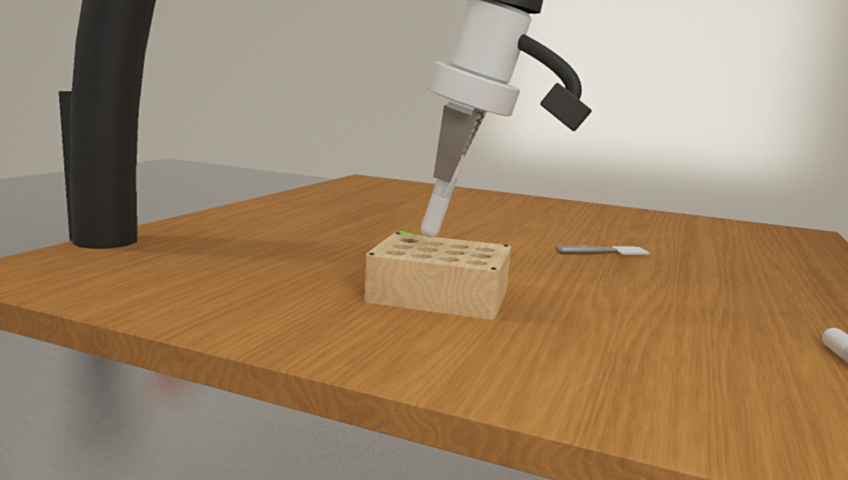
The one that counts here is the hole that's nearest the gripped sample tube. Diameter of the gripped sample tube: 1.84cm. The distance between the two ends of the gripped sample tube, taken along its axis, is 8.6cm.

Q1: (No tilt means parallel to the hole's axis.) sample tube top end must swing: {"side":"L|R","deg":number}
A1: {"side":"L","deg":15}
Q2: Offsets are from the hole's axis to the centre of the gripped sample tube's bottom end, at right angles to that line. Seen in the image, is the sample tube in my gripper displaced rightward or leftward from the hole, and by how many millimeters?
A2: Leftward, 1.9 mm
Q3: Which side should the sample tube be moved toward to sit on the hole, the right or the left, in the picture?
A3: right
